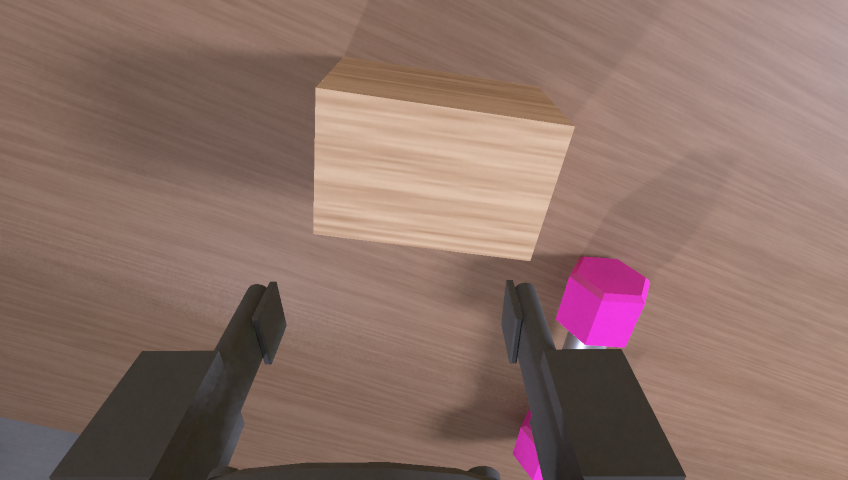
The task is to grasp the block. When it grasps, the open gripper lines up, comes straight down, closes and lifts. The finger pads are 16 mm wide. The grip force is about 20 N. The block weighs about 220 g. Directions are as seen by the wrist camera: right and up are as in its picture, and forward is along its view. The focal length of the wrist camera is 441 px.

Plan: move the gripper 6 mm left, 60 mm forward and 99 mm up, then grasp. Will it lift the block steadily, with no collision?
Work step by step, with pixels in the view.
Open fingertips: [313, 46] and [462, 44]
Their height above the table: 24 mm
Way in: clear.
The fingers overlap it by 38 mm from their tips.
They meet a corner or a slope.
That's too steep for friction to hold.
Answer: No.
